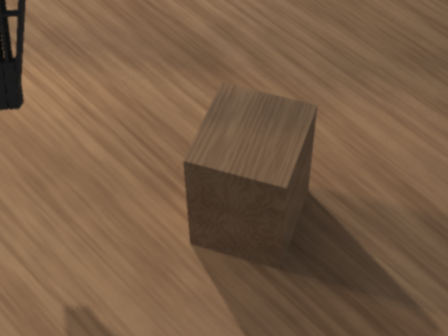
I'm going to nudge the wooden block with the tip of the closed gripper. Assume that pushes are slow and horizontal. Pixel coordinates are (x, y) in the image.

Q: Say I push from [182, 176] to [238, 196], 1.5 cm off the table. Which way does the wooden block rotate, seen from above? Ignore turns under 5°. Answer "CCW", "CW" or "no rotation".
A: no rotation
